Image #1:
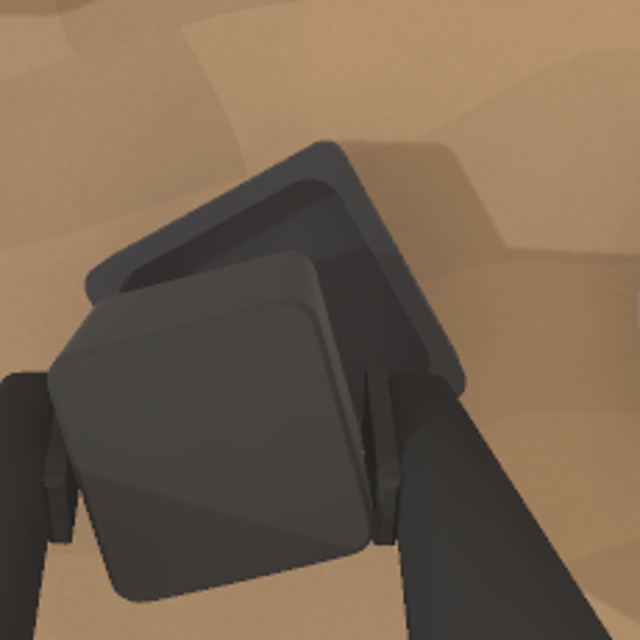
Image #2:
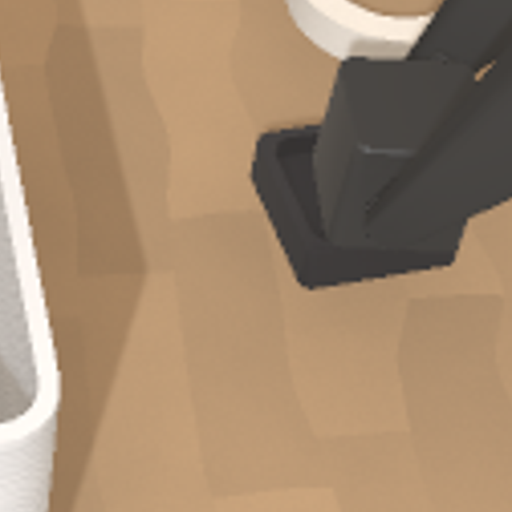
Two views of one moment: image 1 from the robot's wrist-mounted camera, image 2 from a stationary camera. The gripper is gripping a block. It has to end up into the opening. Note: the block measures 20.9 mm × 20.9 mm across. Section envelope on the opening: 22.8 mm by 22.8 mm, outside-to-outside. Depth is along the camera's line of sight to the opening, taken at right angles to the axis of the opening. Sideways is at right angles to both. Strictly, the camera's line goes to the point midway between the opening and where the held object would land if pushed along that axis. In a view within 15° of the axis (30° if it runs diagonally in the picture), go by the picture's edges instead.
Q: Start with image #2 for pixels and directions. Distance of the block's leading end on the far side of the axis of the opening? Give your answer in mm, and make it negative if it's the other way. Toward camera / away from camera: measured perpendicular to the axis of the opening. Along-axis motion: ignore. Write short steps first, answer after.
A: Leading end at [383, 202], opening at [359, 180]
Gap along the axis ≈ 0.8 mm
Pushed straight in, it lands at [382, 205]
Its miss has a component of 18.4 px to the near side
Scale that way ≈ 4.55 px/mm
Offset = 18.4 / 4.55 = 4.0 mm
=> -4.0
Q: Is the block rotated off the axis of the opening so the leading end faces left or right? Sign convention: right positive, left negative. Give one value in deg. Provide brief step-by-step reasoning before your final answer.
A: Leading end at [383, 202]
20 mm back along its center line: [412, 115]
If it were straight, that would be at [407, 118]
The difference has a component of 4.3 px right
At about 6.8 px/mm, that's 4.3 / 6.8 = 0.6 mm
Its rear end leans asin(0.6 / 20) = 2° that way, so its leading end points left
=> -2
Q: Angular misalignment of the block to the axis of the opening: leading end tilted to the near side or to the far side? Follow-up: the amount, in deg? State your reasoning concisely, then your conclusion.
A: If it were straight, the block would be seen about 42° from end-on
It's seen about 45° from end-on
Its rear end leans 45 - 42 = 3° to the far side, so its leading end points to the near side
=> Near side, 3 degrees
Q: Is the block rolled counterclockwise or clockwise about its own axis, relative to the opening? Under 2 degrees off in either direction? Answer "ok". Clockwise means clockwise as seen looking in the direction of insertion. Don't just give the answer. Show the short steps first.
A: Across its leading end, its midline runs from [321, 199] to [445, 205]
Matched to the opening, that would run from [325, 210] to [441, 194]
So it's rolled about 14° clockwise
=> Clockwise
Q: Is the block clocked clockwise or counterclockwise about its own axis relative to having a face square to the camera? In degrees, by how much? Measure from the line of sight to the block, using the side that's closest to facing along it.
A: Counterclockwise, 21 degrees
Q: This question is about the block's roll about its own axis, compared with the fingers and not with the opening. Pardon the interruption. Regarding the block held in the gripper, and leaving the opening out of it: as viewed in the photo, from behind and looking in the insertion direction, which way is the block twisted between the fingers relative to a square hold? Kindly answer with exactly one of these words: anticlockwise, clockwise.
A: anticlockwise
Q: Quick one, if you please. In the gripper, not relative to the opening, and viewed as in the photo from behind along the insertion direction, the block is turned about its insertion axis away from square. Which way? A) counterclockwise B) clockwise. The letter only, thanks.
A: A
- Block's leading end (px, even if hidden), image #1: [226, 382]
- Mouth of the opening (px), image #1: [274, 336]
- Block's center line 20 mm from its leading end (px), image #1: [213, 449]
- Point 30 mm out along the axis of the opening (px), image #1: [249, 419]
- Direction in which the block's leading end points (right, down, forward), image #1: [0.03, 0.00, 1.00]
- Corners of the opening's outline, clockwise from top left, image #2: [268, 141], [398, 119], [454, 222], [318, 245]
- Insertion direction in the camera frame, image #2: [0.01, 0.69, 0.72]
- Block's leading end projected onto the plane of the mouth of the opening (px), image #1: [227, 380]
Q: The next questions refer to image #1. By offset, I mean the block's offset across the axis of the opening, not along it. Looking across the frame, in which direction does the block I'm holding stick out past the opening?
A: To the left.
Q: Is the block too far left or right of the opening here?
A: left
